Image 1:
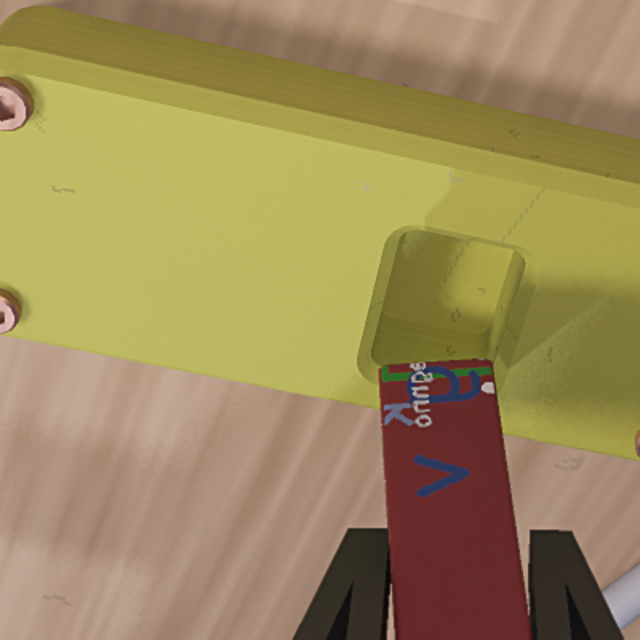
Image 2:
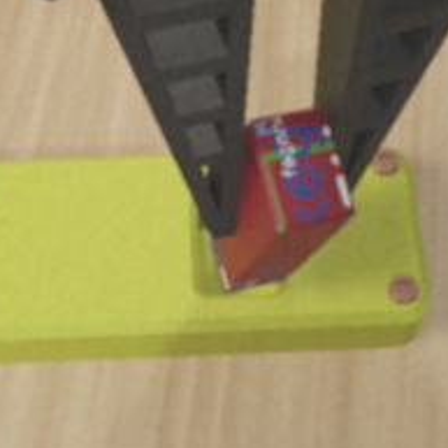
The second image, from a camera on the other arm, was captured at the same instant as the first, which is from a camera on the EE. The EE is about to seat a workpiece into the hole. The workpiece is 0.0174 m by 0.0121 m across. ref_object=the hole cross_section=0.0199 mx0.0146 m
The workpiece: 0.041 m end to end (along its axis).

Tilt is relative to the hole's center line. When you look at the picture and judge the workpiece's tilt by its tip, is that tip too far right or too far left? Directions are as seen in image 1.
The tip is too far left.
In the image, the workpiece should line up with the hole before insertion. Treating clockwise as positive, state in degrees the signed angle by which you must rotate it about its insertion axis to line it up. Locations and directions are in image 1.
+13°
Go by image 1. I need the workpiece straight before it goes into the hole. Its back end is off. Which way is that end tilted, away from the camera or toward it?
Away from the camera.
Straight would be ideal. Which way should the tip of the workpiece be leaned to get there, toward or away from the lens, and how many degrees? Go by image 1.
Away from the lens, 14°
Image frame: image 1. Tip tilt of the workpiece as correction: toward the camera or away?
As correction, the tip should be tilted 14° away from the camera.
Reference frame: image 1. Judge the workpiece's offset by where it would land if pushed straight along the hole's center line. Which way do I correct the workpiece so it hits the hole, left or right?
right
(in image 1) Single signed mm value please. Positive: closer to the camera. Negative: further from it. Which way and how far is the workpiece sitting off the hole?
-4.9
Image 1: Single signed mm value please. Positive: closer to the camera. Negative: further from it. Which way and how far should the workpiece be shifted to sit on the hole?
4.9
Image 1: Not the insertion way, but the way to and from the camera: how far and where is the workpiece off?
4.9 mm too far from the camera
